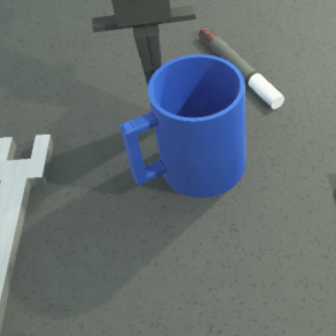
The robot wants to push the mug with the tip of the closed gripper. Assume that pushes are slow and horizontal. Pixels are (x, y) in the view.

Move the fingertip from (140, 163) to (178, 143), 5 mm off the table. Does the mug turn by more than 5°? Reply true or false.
true

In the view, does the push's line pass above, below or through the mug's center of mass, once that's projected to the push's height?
Above it

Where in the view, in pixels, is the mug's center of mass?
(194, 135)
